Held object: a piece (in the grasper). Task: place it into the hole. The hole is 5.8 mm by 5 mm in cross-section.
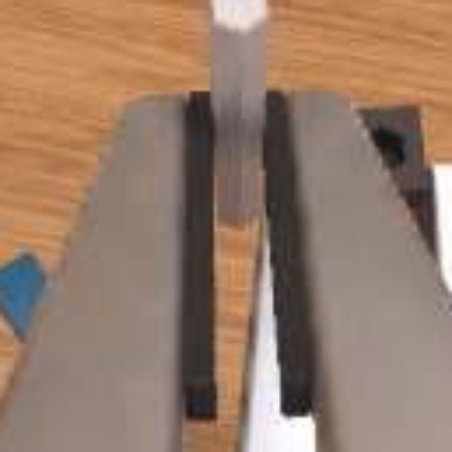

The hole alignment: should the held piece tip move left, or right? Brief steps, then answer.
Leading end at (236, 209), hole at (382, 148)
Gap along the axis ≈ 5.8 mm
Pushed straight in, it lands at (236, 226)
Its miss has a component of 131.7 px left
Scale that way ≈ 8.56 px/mm
Offset = 131.7 / 8.56 = 15.4 mm
Answer: right
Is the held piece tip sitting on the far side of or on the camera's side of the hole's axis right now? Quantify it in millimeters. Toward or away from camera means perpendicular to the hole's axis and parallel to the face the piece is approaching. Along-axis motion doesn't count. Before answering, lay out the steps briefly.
Leading end at (236, 209), hole at (382, 148)
Gap along the axis ≈ 5.8 mm
Pushed straight in, it lands at (236, 226)
Its miss has a component of 100.3 px towards the camera
Scale that way ≈ 8.0 px/mm
Offset = 100.3 / 8.0 = 12.5 mm
Answer: camera's side, 12.5 mm
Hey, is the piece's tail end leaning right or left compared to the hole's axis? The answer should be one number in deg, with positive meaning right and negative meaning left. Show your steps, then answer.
Leading end at (236, 209)
30 mm back along its center line: (237, 97)
If it were straight, that would be at (238, 97)
The difference has a component of 1.0 px left
At about 11.16 px/mm, that's 1.0 / 11.16 = 0.1 mm
Its tail end leans asin(0.1 / 30) = 0° that way
Answer: 0
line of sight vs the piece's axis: 19°
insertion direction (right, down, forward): [-0.03, 0.42, 0.91]
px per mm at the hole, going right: 8.4
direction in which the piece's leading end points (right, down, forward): [-0.02, 0.42, 0.91]
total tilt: 0°
